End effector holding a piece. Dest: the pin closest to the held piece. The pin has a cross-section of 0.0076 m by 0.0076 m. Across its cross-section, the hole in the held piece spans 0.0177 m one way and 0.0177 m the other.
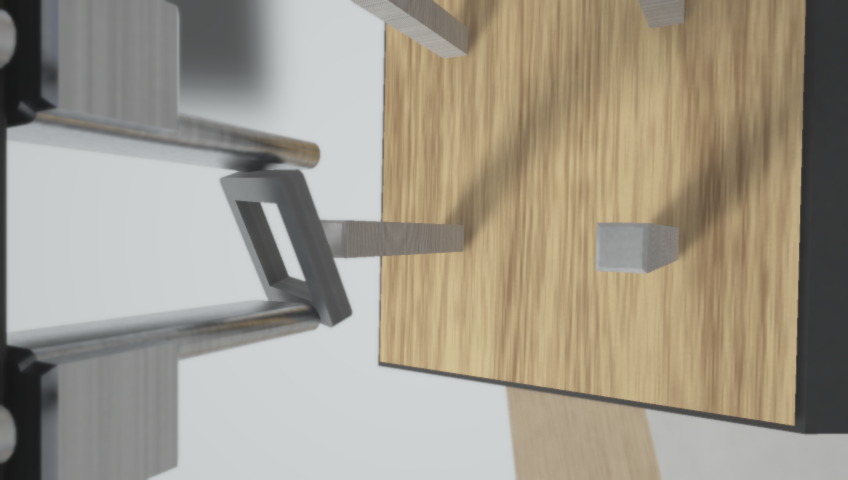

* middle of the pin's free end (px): (329, 238)
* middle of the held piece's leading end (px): (293, 238)
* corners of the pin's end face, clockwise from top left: (317, 222), (341, 223), (341, 254), (316, 253)
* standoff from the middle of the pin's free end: 12.2 mm
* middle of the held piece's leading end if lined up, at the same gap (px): (286, 238)
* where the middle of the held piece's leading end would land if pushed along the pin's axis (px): (336, 238)
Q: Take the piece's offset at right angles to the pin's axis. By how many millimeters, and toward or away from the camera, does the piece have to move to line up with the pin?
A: 1.8 mm away from the camera.
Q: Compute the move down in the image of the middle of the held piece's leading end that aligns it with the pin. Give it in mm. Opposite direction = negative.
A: 0.0
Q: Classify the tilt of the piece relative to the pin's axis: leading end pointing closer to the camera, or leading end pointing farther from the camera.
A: closer
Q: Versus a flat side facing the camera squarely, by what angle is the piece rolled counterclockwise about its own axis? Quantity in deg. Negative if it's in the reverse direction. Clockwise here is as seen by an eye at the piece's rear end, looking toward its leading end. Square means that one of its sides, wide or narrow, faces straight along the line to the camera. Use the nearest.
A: -16
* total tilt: 34°
